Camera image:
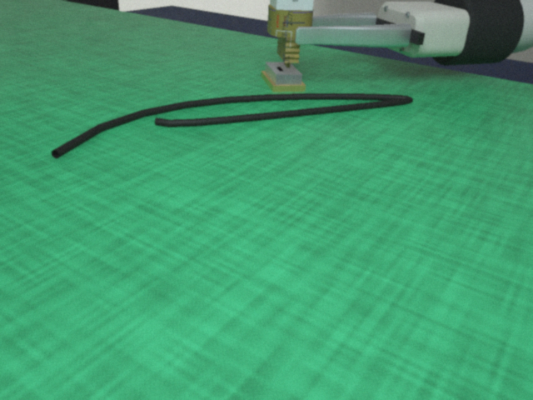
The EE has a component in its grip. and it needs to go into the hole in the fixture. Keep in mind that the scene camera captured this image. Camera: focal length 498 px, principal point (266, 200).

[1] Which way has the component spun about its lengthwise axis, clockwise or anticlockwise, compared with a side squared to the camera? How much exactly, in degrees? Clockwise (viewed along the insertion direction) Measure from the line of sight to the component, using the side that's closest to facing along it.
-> Unclear from this view: probably between 7° clockwise and 22° anticlockwise. I'd look again from closer, or from another side.
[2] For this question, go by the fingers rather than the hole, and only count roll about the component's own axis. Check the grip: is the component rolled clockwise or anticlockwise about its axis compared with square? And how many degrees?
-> Unclear from this view: probably between 21° clockwise and 7° anticlockwise. A closer look or another angle would help.
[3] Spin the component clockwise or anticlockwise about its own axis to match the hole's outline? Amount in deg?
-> Can't tell exactly from this view: probably between 22° clockwise and 7° anticlockwise. A closer look or another angle would help.
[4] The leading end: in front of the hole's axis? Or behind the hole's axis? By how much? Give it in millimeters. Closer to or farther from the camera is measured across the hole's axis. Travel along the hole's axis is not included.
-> Unclear from this view: somewhere between 15 mm in front and 1 mm in front. I'd look again from closer, or from another side.
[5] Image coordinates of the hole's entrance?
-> (279, 69)
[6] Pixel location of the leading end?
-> (286, 65)
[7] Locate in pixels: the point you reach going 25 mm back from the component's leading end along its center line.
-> (288, 35)
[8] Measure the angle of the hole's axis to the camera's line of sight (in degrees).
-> 76
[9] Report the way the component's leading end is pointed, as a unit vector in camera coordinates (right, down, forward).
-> [-0.04, 0.88, 0.48]
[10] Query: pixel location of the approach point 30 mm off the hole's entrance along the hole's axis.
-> (282, 32)
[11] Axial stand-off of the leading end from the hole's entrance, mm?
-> 4 mm
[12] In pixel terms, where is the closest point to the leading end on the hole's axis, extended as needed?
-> (280, 64)
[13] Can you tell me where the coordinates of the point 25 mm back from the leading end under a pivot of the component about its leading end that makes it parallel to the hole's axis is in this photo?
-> (288, 35)
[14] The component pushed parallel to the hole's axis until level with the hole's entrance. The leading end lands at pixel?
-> (286, 70)
